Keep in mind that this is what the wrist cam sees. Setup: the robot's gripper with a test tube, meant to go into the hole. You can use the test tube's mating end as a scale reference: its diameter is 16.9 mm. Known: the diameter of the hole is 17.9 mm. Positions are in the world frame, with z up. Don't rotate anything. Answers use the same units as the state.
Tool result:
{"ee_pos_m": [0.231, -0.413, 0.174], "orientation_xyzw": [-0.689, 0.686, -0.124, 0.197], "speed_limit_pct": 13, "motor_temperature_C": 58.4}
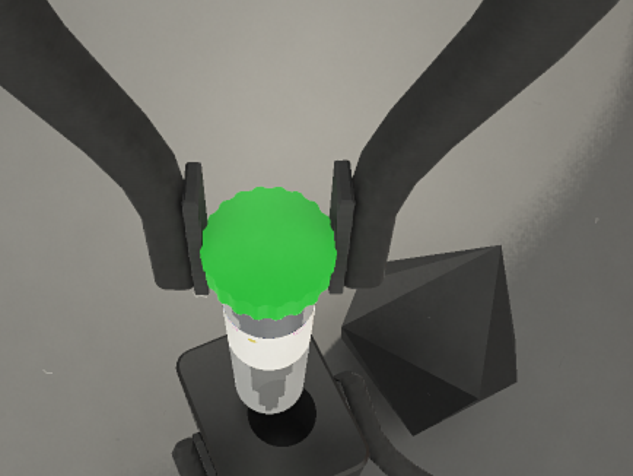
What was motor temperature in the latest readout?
58.4 C
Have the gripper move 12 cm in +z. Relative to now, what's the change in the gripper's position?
[0.000, 0.000, 0.120]
